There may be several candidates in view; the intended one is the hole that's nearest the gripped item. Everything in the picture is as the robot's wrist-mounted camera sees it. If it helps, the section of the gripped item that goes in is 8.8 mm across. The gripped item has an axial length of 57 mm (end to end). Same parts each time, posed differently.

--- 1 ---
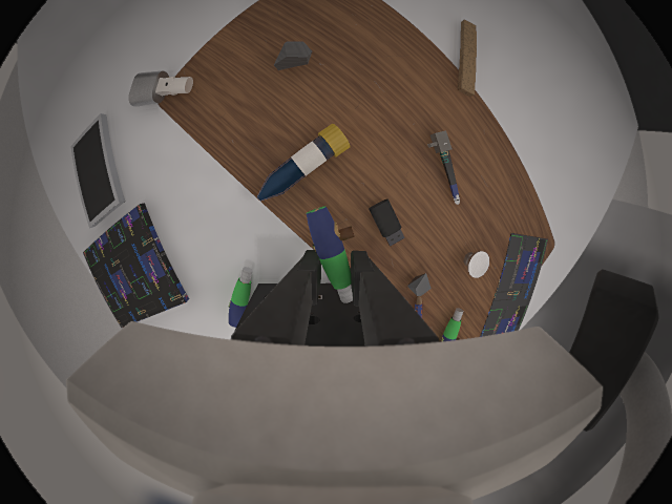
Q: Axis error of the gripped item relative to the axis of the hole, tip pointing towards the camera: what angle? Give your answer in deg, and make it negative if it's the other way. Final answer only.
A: -4

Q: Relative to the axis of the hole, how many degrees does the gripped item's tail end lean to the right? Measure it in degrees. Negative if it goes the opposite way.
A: -19

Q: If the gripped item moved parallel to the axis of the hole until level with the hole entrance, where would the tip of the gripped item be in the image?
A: (347, 313)

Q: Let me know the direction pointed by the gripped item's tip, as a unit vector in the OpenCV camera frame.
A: [0.32, 0.90, 0.31]

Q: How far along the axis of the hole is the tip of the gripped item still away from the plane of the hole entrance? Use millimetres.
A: 10.5 mm

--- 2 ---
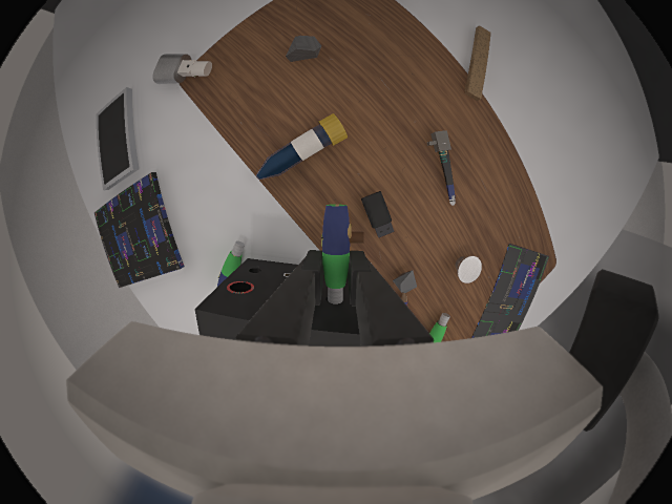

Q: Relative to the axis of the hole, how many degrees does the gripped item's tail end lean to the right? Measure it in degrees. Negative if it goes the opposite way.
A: -6

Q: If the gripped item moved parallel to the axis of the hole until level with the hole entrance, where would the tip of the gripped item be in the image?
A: (335, 301)

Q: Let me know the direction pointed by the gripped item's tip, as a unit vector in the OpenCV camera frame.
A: [-0.01, 0.96, 0.29]

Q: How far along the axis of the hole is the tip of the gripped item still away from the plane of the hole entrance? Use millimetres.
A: 0.6 mm

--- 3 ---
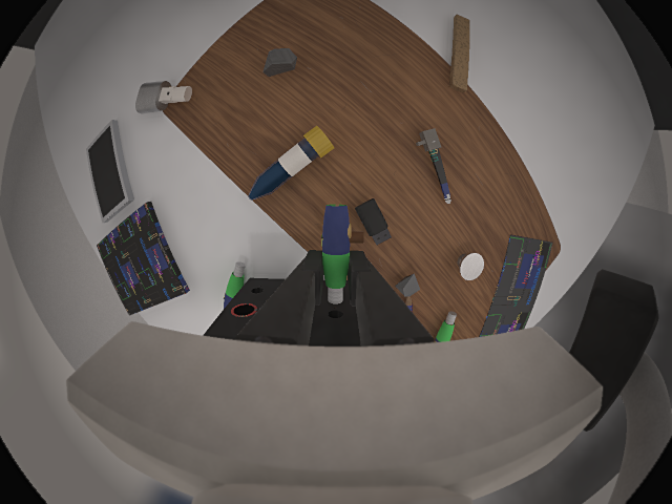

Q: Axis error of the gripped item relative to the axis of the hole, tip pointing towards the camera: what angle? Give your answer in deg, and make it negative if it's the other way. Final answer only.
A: 0

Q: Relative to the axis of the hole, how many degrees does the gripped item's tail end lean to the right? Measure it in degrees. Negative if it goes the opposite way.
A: 0

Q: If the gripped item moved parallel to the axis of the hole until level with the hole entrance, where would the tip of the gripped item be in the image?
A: (335, 314)

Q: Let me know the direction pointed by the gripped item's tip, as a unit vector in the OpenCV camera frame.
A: [-0.01, 0.96, 0.29]

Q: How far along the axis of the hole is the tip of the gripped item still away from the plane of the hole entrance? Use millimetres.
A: 9.6 mm

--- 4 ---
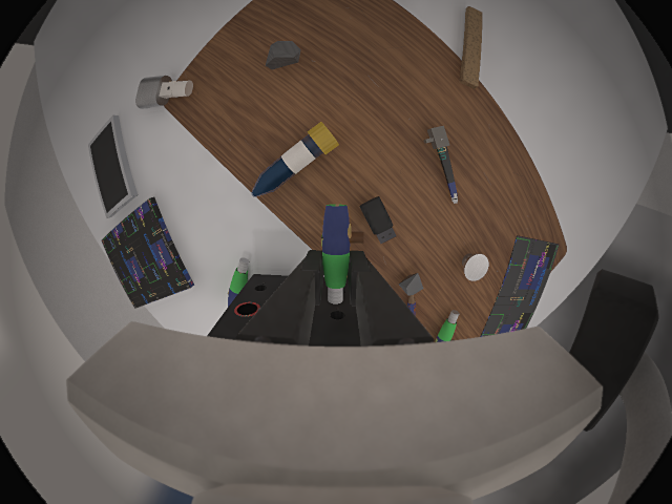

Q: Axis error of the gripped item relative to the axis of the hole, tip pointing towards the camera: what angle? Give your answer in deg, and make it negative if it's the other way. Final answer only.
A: 3

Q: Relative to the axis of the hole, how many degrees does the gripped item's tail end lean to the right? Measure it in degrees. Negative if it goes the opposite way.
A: 0

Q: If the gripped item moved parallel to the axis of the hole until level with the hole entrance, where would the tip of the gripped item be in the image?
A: (335, 315)

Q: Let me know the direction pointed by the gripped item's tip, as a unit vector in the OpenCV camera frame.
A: [-0.01, 0.96, 0.29]

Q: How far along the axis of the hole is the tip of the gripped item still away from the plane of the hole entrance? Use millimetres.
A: 10.9 mm

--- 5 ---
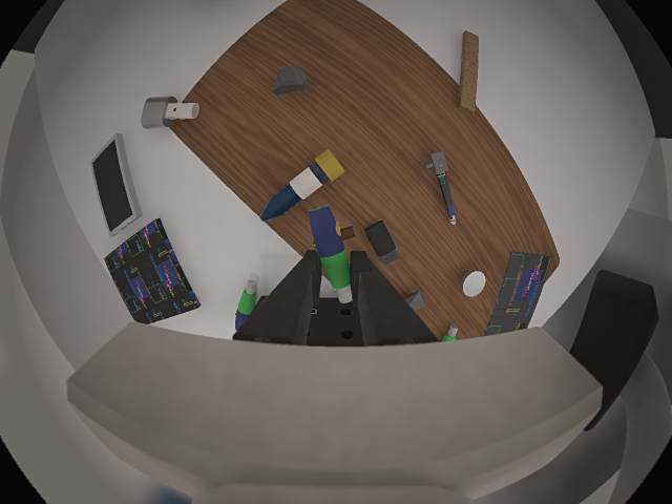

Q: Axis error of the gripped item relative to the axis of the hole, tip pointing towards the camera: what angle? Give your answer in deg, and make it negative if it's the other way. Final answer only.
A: -1

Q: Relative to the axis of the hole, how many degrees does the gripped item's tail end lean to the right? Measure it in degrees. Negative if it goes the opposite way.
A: -17

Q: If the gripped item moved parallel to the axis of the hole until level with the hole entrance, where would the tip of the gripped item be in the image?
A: (345, 336)

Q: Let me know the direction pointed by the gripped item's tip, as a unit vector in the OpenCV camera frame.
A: [0.28, 0.92, 0.28]

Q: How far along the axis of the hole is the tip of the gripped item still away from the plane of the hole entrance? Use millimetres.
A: 28.4 mm

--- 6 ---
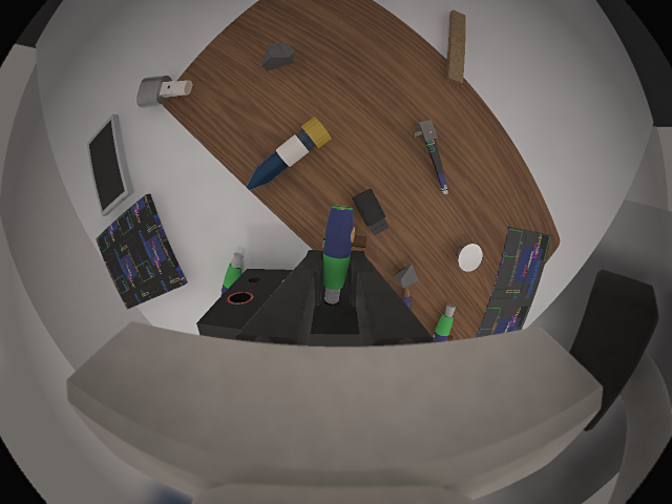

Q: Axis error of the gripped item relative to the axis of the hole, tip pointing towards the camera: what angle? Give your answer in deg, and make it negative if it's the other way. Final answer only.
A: -5

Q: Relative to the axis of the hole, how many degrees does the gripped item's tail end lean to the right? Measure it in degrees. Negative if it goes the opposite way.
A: 5

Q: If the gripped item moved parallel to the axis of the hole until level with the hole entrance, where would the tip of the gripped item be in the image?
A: (331, 301)

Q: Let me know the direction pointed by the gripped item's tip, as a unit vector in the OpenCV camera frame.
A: [-0.10, 0.92, 0.37]

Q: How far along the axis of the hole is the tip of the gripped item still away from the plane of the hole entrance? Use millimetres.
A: 1.3 mm

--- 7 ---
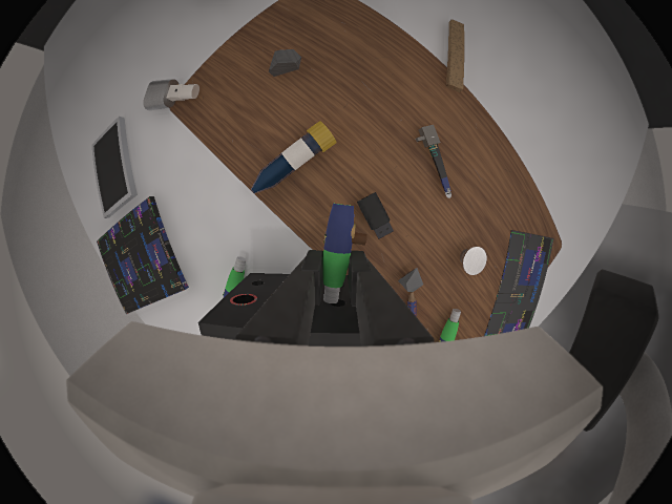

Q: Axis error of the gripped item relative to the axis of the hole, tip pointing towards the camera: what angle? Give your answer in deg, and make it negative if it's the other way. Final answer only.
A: 0

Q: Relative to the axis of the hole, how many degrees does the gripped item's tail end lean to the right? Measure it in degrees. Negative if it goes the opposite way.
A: 7

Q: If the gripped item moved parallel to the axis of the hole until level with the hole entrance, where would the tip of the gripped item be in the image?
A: (330, 302)

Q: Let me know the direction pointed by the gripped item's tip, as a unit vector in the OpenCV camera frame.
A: [-0.13, 0.97, 0.23]

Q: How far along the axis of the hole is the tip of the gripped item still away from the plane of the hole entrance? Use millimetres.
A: 1.5 mm
